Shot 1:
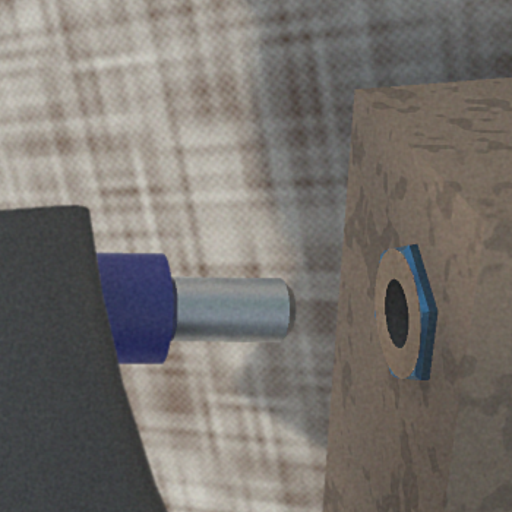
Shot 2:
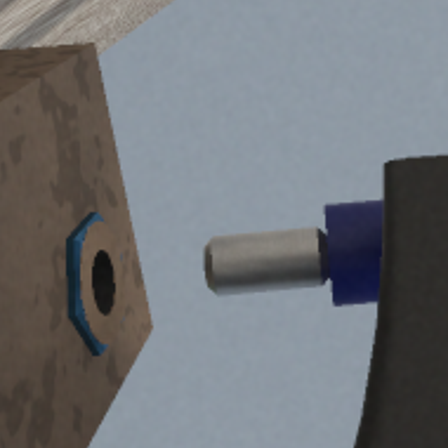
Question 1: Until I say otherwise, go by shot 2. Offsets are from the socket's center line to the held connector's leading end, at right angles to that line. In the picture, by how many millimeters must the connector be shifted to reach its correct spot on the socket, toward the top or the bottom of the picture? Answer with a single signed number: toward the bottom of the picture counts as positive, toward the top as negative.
+0.7 mm
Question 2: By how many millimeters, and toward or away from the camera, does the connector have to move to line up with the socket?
0.7 mm toward the camera.
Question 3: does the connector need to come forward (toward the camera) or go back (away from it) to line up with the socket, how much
forward, 0.7 mm
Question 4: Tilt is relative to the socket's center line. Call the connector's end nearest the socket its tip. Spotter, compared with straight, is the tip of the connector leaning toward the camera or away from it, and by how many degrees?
Toward the camera, 7°
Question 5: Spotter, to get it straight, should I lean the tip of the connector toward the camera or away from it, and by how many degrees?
Away from the camera, 7°
